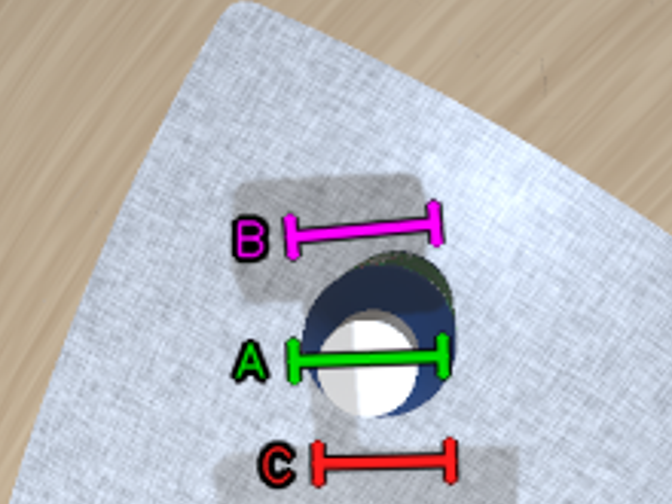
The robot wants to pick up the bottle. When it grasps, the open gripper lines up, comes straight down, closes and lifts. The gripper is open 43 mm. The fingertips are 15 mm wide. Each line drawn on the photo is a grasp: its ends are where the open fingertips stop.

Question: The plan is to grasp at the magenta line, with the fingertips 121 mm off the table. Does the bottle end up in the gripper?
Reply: No
